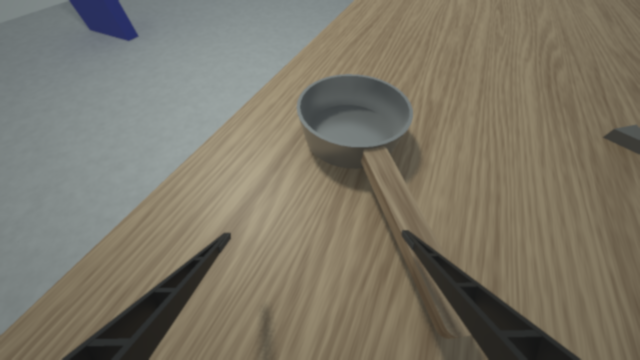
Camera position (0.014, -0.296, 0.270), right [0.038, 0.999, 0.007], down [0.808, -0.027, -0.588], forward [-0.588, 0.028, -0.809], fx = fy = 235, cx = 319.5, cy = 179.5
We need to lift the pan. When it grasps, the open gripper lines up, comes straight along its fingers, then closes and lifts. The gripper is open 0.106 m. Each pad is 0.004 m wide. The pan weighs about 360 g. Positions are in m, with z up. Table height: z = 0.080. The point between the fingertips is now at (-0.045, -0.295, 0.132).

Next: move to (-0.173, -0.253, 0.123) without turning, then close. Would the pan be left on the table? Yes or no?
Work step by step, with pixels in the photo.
Open fingertips: (301, 113) and (409, 113)
Their height above the table: 0.043 m
Way in: clear.
Between the pads: nothing. They close 0.004 m to the side of it.
Answer: Yes

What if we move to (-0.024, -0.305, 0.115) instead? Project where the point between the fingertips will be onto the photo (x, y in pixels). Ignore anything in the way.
(301, 277)

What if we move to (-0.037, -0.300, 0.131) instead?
(308, 247)
